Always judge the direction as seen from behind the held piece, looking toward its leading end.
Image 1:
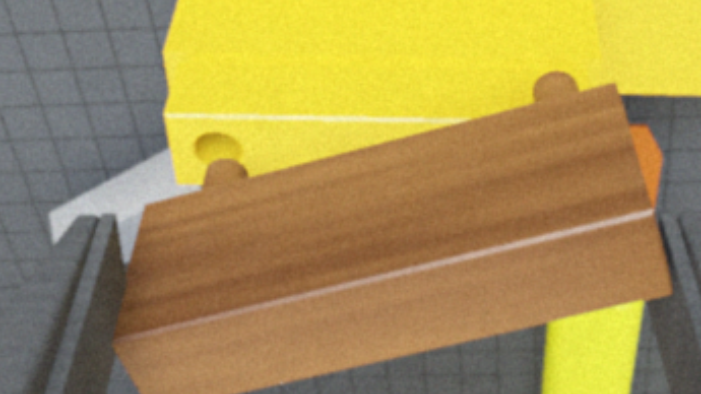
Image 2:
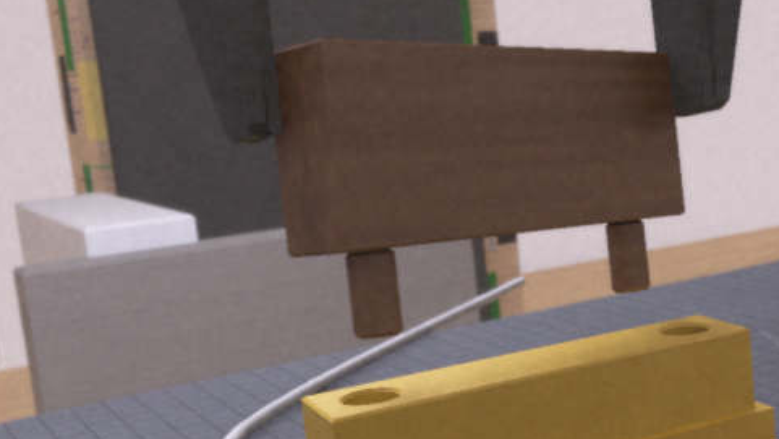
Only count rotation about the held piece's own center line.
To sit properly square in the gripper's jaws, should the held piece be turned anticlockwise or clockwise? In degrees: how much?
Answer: 18° clockwise
